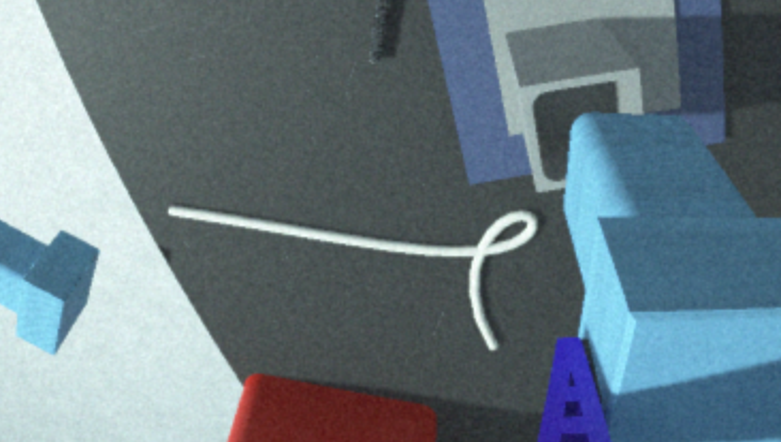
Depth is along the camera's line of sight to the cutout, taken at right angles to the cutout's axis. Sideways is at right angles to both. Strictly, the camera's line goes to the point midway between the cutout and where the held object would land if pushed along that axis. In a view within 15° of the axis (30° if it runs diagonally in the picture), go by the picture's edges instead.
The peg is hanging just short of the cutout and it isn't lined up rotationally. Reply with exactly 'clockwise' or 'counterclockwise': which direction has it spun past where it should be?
clockwise
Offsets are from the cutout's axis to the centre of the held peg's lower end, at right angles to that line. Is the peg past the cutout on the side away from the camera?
No
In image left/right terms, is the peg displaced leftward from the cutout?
No
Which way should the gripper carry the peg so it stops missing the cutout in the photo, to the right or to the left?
It should carry it to the left.
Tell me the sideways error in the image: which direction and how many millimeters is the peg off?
Right, 7 mm
